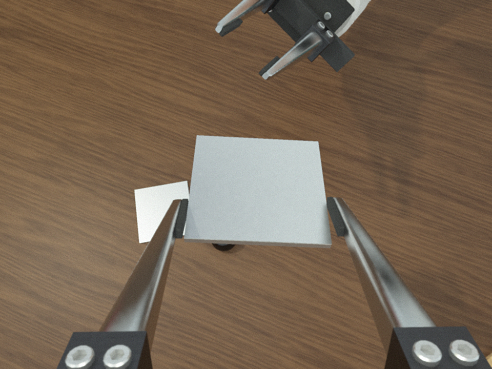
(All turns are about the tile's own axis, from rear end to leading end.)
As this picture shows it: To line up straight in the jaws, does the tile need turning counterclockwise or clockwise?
Counterclockwise
